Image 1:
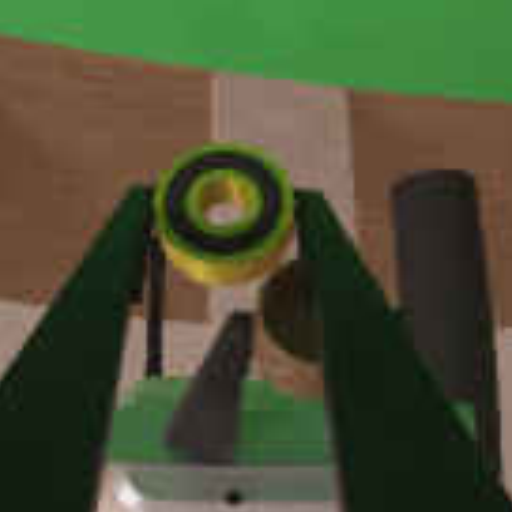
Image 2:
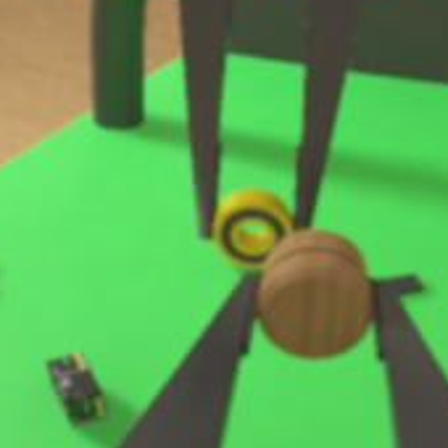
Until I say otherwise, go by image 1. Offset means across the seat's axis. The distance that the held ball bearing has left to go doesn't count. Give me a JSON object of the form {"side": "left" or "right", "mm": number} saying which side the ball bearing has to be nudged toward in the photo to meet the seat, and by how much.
{"side": "right", "mm": 21.5}
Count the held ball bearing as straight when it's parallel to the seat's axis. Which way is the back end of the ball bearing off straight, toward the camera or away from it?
Toward the camera, by 5°.
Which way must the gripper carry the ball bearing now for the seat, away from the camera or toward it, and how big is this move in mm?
Toward the camera, 1.5 mm.
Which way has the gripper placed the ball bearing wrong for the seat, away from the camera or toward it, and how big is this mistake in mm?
Away from the camera, 1.5 mm.
